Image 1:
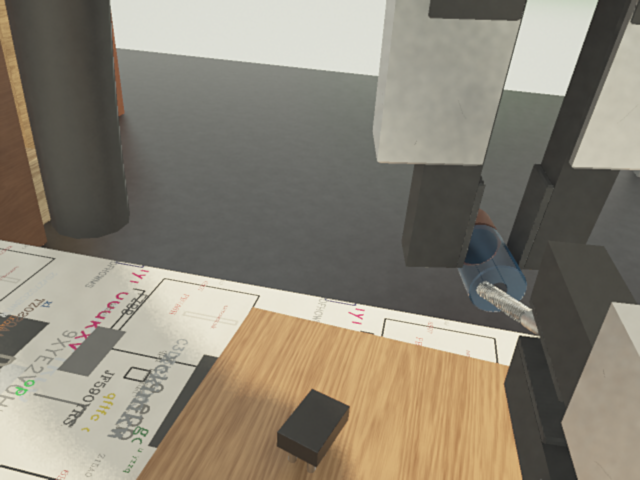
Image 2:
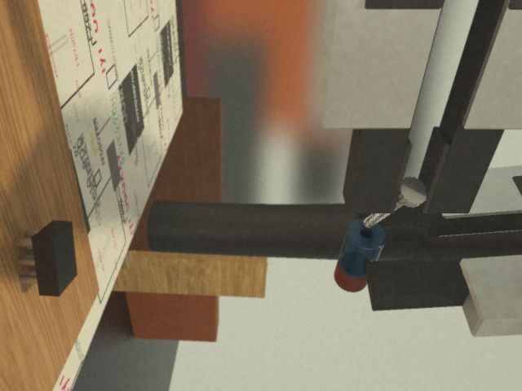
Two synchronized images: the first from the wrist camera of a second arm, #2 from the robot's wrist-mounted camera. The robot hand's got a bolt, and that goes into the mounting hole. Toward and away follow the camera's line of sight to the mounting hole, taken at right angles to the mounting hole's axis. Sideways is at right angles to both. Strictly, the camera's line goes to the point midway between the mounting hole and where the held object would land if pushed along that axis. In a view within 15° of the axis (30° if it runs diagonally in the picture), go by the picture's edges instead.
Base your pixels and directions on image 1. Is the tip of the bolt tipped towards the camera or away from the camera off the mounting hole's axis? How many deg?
Away, 1°

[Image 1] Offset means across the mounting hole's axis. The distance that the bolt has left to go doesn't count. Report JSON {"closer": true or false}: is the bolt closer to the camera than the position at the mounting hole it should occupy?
{"closer": true}

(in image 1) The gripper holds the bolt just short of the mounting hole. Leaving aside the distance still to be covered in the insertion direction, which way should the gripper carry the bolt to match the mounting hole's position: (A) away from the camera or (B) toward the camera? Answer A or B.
A

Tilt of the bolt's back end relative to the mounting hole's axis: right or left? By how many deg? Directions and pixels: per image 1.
Right, 21°

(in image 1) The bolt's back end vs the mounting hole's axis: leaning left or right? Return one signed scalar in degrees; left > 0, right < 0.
-21

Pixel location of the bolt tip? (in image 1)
[483, 288]

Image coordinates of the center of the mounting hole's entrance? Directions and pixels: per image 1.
[498, 290]

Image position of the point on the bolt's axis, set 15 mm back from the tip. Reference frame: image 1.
[522, 314]

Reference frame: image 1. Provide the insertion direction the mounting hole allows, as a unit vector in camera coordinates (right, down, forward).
[0.00, -0.51, 0.86]

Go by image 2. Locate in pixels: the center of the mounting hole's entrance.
[366, 233]

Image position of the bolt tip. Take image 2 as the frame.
[368, 223]

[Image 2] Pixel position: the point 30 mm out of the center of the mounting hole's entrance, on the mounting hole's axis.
[386, 178]

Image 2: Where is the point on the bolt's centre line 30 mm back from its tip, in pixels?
[410, 192]

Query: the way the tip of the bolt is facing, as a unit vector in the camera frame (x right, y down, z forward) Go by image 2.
[-0.23, 0.39, 0.89]

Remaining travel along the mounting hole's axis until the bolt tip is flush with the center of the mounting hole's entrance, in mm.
0.8 mm

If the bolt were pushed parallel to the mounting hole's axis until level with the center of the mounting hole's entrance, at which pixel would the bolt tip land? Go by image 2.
[367, 224]

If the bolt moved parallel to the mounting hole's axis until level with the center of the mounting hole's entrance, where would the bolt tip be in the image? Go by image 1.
[482, 286]
